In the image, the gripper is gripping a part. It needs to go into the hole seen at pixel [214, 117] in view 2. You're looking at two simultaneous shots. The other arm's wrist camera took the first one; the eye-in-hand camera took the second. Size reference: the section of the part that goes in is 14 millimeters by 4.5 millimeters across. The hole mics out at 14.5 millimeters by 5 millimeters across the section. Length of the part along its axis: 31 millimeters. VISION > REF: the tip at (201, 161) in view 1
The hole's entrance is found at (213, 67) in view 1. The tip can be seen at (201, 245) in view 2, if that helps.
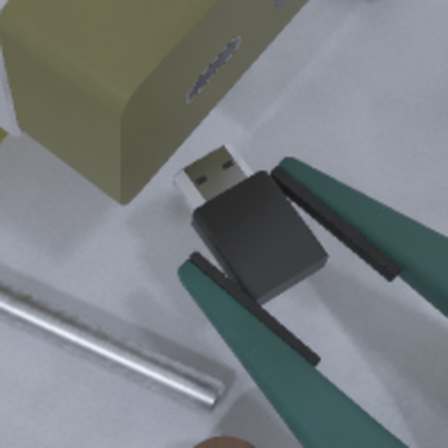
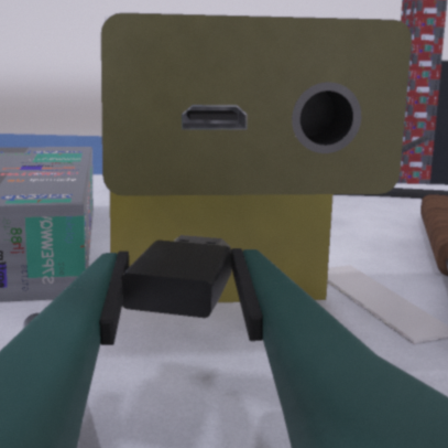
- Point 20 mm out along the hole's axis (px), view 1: (307, 134)
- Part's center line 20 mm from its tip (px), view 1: (259, 239)
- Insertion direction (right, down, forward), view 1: [-0.78, -0.60, 0.18]
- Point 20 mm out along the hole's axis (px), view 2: (228, 129)
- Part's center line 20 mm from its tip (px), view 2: (179, 275)
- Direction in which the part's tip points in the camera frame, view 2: [0.22, -0.15, 0.96]
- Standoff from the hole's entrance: 2.3 mm
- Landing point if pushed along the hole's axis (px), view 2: (200, 242)
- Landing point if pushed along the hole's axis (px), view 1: (192, 154)

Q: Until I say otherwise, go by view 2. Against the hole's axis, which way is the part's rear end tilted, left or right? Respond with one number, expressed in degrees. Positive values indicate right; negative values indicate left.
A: -18.6

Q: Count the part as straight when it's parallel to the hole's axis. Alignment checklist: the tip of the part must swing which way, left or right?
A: left

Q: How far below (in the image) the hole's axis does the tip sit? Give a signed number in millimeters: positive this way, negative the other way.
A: 29.6

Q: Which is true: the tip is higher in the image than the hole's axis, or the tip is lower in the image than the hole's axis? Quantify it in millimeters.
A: Lower, 29.6 mm

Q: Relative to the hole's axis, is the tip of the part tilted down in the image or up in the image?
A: Down

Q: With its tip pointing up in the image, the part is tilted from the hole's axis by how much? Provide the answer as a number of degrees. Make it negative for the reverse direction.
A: -2.0

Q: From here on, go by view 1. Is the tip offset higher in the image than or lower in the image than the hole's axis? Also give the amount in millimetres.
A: Lower, 15.0 mm
